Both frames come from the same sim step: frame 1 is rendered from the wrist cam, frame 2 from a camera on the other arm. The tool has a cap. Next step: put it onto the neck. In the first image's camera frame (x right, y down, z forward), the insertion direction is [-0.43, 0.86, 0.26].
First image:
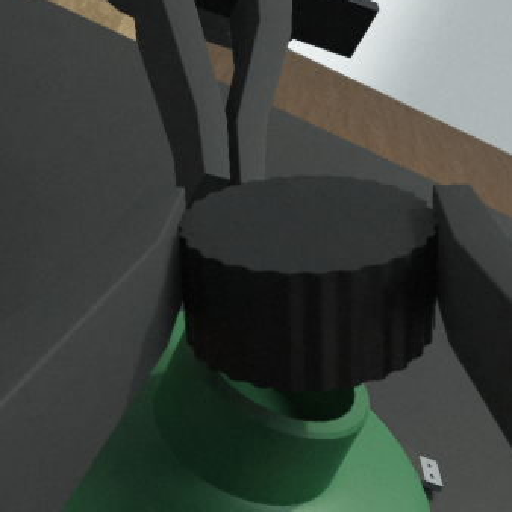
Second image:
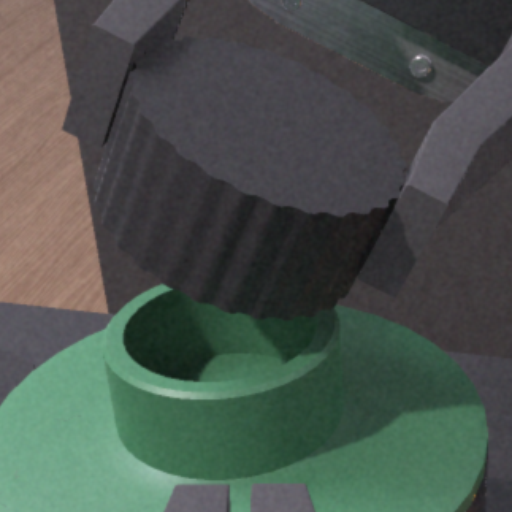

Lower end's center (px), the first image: (310, 321)
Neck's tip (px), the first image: (280, 362)
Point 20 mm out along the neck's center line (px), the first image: (324, 279)
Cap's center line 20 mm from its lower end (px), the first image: (308, 219)
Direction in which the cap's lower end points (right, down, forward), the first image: [0.01, 0.95, 0.30]
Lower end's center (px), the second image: (227, 225)
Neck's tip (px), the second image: (220, 326)
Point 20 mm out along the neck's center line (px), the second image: (208, 217)
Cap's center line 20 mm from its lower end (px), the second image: (271, 123)
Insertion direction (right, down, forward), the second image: [0.07, 0.80, 0.59]
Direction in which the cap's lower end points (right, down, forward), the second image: [-0.36, 0.67, 0.64]
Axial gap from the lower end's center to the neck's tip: 14.7 mm
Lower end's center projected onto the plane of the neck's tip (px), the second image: (235, 303)
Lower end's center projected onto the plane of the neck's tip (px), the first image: (277, 384)
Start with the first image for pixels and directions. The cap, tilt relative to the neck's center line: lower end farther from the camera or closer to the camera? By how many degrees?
Farther, 6 degrees
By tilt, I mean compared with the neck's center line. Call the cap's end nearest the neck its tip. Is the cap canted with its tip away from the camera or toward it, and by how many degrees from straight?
Tip away from the camera, 6°
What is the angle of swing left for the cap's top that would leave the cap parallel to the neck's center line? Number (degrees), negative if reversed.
-25
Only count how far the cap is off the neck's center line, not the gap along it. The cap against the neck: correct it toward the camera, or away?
away
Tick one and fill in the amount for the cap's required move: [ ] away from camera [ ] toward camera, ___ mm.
Away from camera, 7.6 mm
